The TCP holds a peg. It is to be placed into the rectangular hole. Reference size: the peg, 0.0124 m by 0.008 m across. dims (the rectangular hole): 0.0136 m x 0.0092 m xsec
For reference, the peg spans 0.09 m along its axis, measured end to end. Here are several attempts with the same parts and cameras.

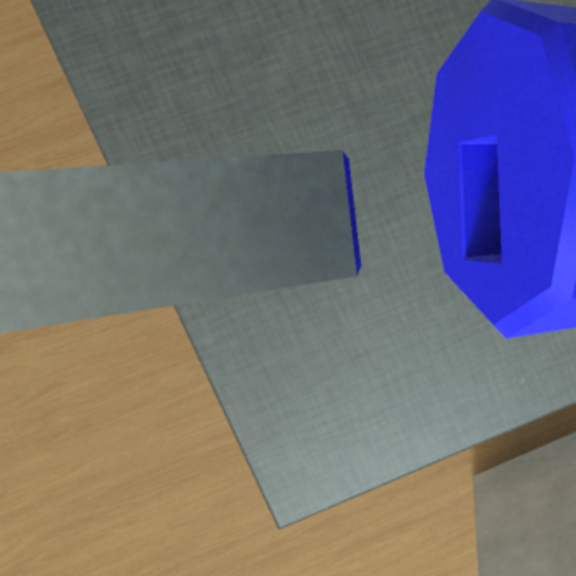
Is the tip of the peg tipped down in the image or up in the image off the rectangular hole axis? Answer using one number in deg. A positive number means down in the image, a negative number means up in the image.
-3.4
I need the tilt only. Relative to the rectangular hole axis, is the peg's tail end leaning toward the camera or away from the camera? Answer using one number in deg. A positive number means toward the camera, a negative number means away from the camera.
0.2

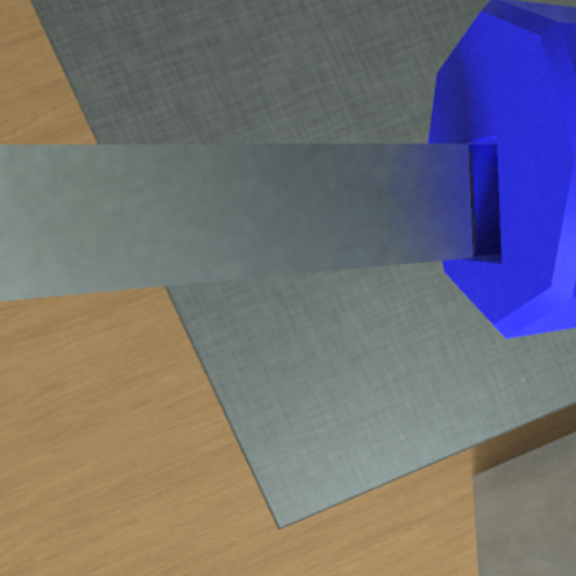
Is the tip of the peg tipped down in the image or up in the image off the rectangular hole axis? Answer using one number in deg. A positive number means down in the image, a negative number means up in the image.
0.0
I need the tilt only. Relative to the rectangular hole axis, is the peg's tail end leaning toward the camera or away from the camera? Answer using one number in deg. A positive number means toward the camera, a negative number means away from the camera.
0.0

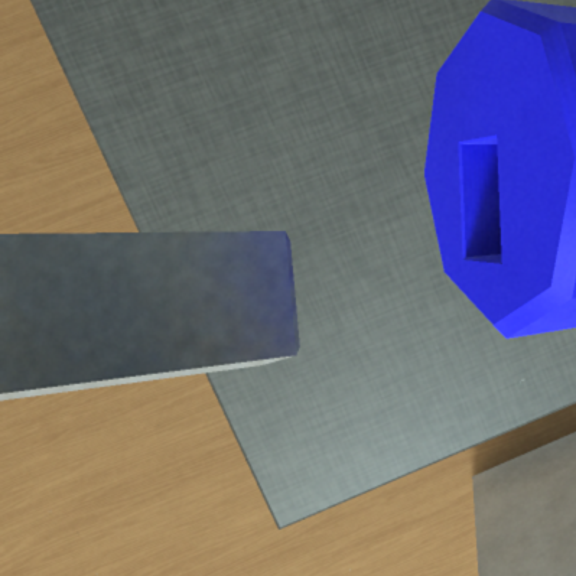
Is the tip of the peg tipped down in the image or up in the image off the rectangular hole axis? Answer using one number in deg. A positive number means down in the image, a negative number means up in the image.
2.5
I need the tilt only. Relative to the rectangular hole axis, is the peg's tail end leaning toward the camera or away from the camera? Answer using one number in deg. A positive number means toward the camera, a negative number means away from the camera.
12.2

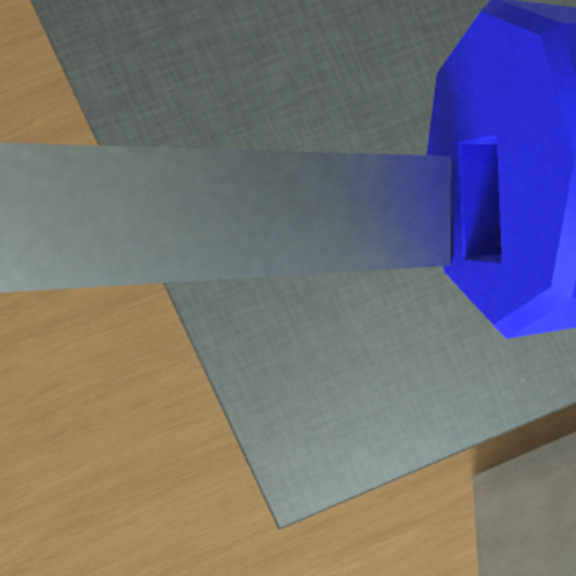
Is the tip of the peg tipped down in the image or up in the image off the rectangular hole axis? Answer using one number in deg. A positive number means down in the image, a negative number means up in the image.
2.0
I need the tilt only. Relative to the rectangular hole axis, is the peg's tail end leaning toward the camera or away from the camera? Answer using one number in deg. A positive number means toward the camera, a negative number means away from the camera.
1.2

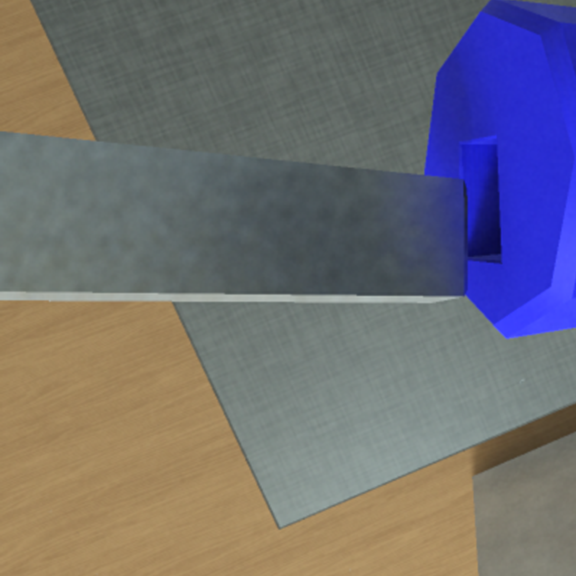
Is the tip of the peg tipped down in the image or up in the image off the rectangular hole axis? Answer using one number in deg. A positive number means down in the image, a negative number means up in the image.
6.9
